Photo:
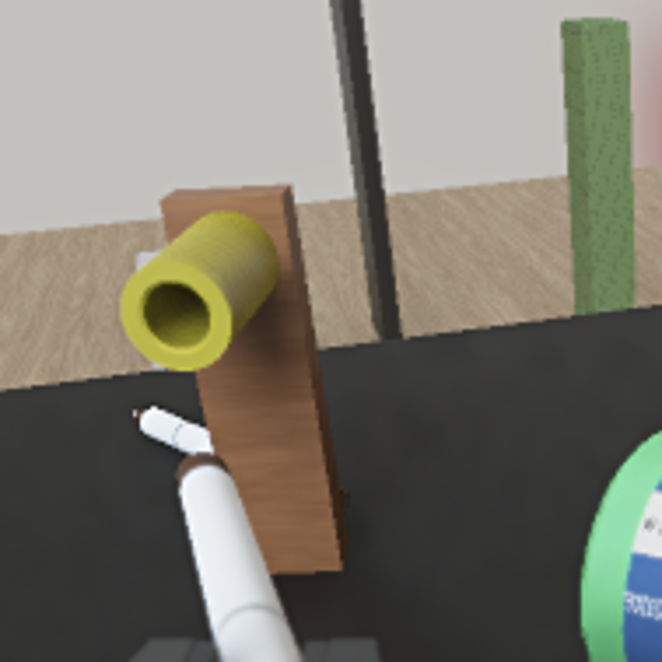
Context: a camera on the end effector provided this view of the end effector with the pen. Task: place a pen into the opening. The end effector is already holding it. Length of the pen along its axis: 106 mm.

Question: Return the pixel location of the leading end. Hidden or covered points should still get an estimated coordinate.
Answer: [203, 475]
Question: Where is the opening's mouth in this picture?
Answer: [176, 317]
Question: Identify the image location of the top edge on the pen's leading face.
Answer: [200, 456]
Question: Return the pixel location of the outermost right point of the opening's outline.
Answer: [209, 317]
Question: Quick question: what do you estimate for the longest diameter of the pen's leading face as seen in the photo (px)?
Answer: 40 px
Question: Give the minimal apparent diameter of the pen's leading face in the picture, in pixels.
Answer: 37 px
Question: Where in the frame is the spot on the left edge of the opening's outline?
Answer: [142, 317]
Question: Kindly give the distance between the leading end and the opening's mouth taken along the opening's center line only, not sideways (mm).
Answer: 26.5 mm
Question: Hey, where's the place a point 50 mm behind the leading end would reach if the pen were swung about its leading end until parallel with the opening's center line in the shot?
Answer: [107, 622]
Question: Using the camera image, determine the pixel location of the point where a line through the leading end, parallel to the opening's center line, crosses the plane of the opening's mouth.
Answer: [239, 419]
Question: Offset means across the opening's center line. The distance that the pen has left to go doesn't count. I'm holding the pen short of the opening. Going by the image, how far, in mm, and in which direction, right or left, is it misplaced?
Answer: 8.7 mm, right
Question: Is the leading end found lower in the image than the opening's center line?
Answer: yes
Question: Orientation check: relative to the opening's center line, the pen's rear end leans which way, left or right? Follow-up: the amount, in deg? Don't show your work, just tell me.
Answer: right, 20°
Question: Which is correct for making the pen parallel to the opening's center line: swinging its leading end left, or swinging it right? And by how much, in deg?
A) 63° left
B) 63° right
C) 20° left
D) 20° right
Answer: D
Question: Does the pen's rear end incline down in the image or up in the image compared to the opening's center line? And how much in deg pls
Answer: up, 7°
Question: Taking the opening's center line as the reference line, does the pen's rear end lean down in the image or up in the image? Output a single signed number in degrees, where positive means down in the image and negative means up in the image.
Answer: -7
